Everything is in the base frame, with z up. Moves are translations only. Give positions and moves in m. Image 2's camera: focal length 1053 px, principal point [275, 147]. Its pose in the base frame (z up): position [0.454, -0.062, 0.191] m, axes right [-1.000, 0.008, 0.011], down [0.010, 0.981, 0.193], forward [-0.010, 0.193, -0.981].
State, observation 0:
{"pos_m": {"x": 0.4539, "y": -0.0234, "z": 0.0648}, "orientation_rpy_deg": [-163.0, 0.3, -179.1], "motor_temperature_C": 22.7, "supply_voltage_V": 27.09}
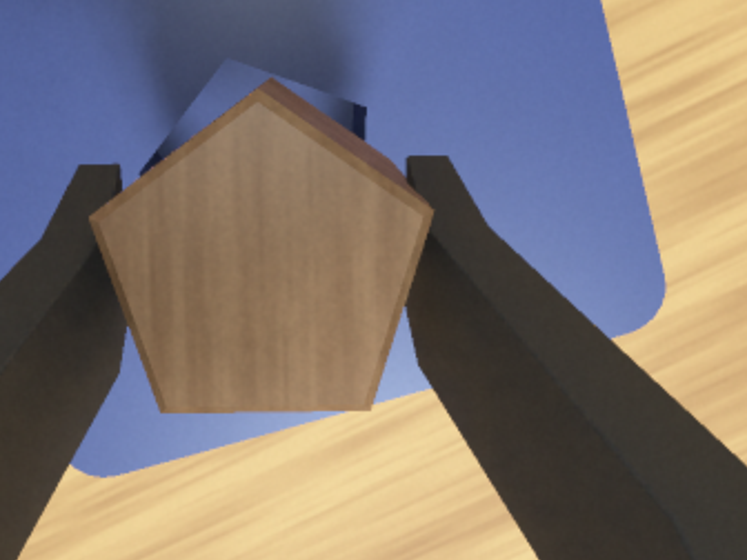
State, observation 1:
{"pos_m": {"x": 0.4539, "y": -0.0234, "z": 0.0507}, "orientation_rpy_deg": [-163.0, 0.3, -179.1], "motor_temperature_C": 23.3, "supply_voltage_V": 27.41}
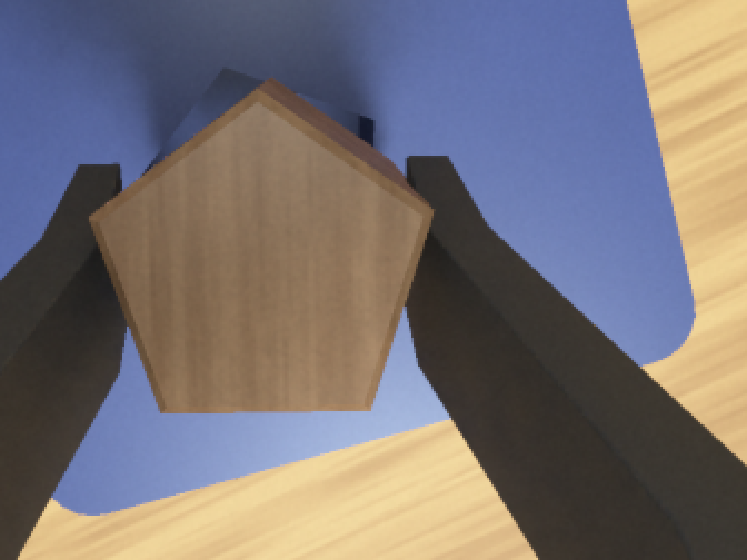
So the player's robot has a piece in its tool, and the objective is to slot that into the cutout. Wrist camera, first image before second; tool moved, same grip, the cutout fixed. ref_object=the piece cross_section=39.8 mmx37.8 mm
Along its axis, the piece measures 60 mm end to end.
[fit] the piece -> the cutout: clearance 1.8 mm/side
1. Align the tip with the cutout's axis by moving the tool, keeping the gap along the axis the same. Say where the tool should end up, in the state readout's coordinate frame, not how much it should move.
{"x": 0.4558, "y": -0.0237, "z": 0.0507}
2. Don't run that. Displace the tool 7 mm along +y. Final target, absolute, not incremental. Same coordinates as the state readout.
{"x": 0.4539, "y": -0.0164, "z": 0.0507}
